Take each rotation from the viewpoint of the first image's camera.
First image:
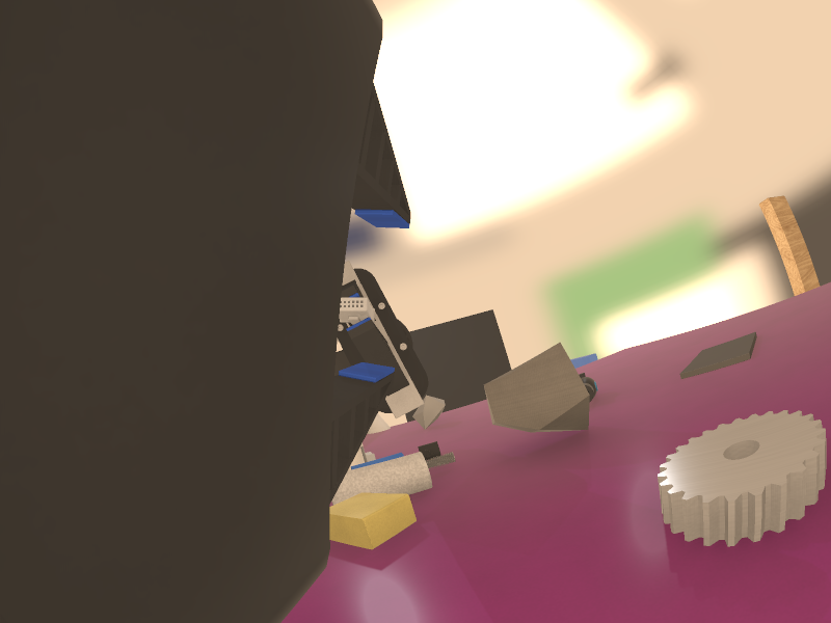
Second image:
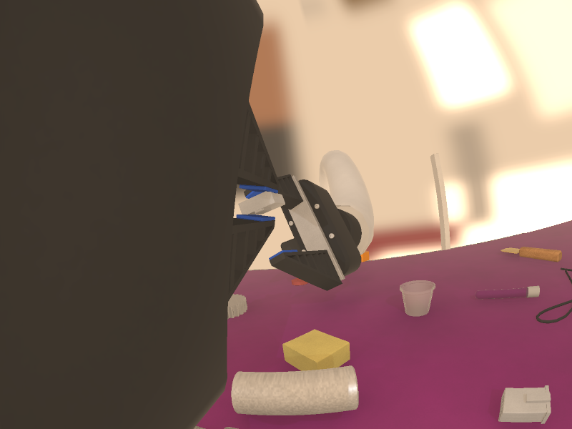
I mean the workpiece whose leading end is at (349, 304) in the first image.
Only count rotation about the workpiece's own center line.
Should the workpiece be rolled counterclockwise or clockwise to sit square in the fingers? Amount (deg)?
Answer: counterclockwise, 28°
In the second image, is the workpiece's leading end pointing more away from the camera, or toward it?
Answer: away
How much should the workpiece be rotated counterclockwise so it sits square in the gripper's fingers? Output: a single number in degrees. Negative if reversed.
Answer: 28
